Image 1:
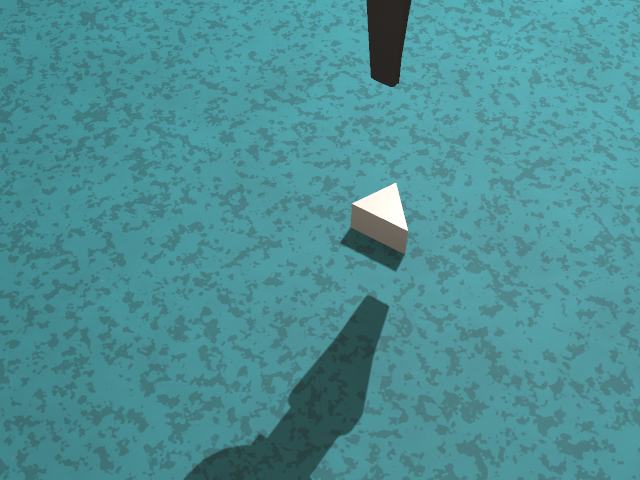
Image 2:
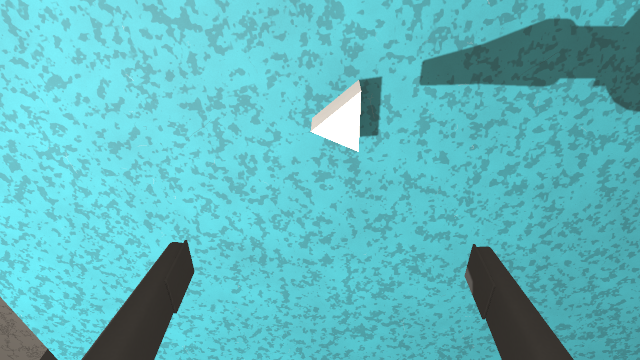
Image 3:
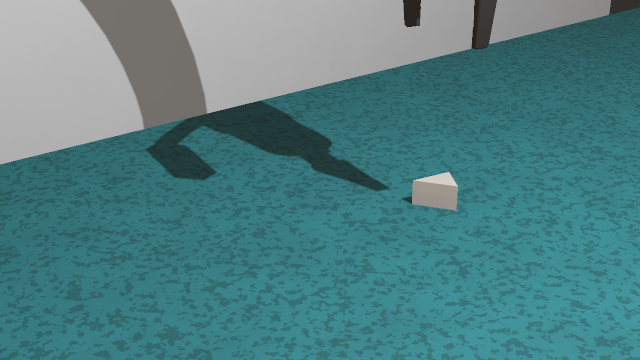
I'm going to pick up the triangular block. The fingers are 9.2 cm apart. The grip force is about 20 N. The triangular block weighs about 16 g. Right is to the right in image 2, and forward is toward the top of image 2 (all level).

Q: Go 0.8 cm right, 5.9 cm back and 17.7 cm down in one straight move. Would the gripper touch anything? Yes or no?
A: Yes
